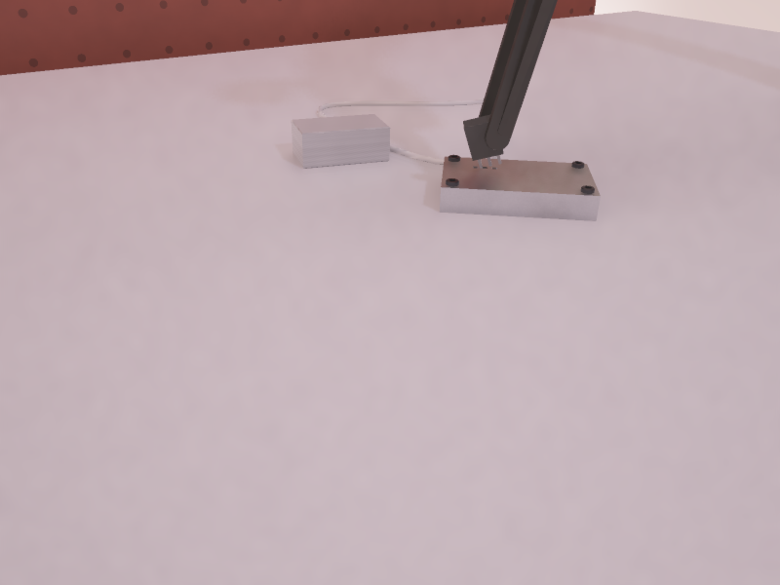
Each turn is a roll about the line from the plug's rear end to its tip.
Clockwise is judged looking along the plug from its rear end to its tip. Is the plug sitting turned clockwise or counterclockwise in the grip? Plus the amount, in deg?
Clockwise, 24°
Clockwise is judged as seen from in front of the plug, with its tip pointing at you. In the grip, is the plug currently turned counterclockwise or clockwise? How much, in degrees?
Counterclockwise, 24°
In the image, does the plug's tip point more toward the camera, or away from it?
Away
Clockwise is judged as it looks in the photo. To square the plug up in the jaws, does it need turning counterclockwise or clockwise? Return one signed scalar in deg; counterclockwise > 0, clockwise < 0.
24
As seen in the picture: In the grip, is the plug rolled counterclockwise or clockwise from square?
Clockwise
